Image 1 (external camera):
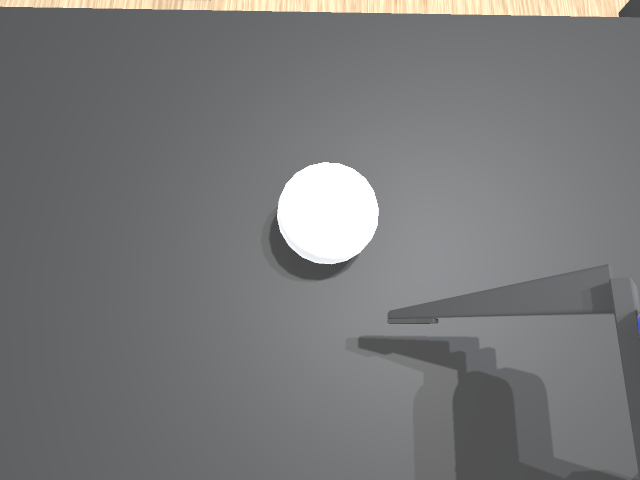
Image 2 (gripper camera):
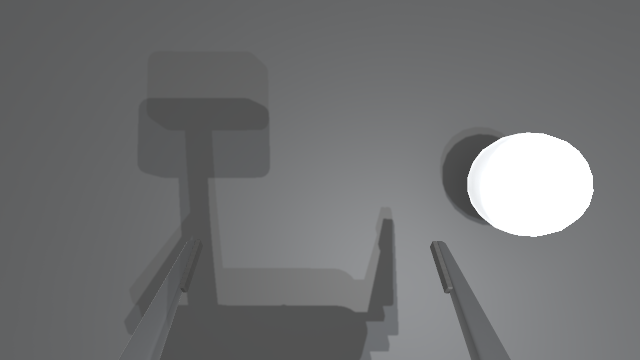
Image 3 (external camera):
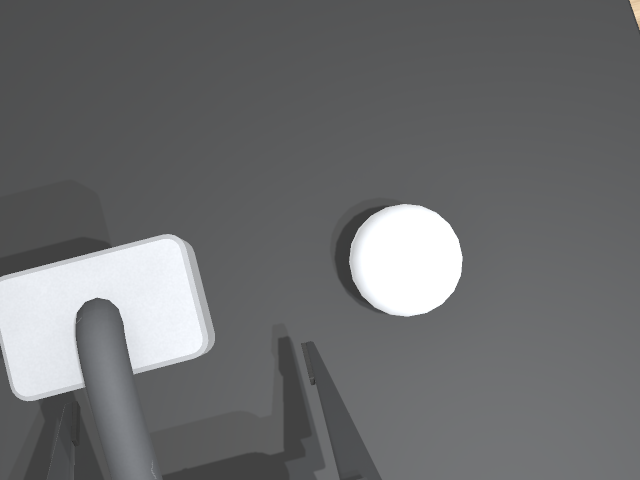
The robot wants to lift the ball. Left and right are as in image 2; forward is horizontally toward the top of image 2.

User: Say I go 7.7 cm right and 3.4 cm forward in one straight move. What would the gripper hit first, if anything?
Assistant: The ball
